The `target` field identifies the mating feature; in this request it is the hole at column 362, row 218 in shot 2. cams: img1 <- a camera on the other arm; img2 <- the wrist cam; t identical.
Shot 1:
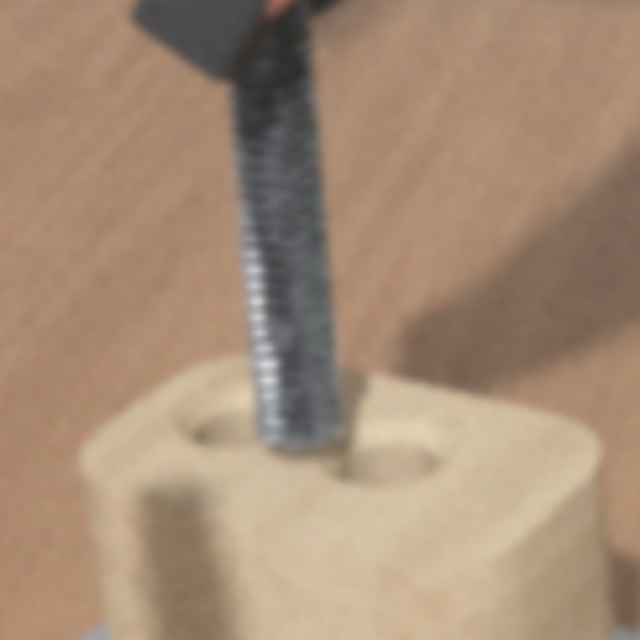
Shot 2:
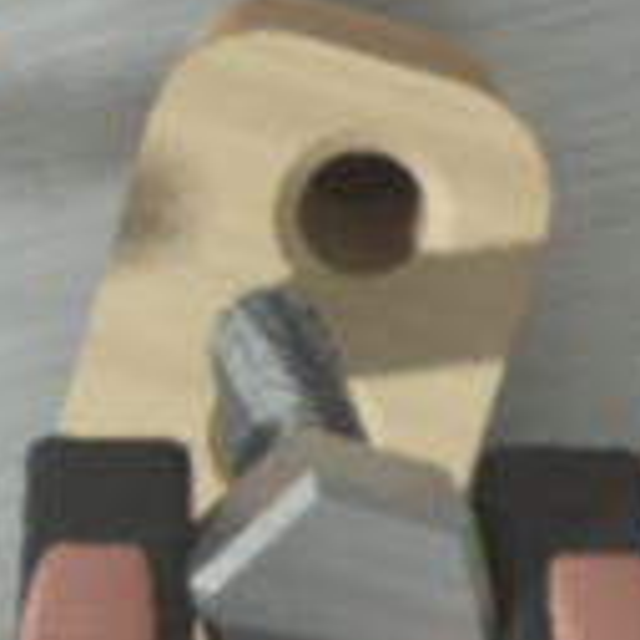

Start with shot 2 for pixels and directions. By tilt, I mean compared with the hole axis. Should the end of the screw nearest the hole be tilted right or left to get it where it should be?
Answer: right
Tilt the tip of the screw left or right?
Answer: Right
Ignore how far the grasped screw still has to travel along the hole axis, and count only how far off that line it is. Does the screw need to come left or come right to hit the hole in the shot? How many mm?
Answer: Right, 7.8 mm
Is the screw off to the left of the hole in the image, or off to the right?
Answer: It's off to the left.
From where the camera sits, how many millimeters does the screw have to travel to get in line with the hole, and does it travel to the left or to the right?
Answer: 7.8 mm, to the right
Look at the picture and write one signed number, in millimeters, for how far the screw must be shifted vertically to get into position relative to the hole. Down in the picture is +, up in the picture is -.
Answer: -10.2 mm
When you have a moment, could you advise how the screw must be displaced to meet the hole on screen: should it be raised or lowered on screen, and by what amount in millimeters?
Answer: Raised, 10.2 mm
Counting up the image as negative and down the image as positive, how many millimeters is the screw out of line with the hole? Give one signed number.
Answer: +10.2 mm
